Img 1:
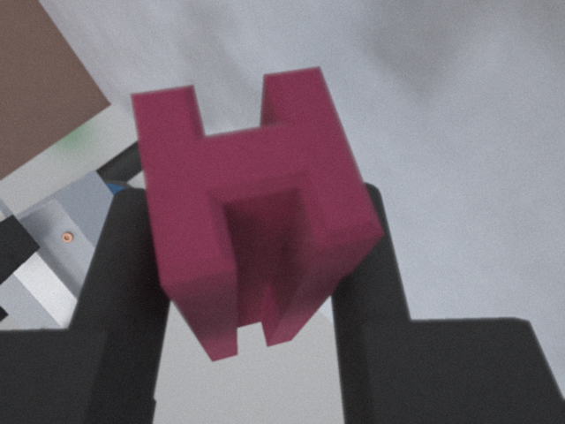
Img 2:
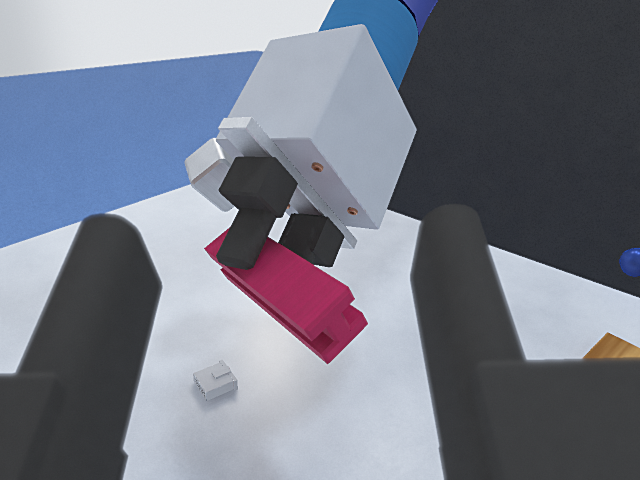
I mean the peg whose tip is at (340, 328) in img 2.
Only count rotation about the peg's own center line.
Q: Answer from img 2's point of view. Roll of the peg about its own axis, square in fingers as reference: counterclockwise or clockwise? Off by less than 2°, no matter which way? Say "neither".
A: clockwise

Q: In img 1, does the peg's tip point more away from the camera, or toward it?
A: away

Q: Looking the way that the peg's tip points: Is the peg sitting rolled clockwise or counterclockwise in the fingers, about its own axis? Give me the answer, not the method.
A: counterclockwise
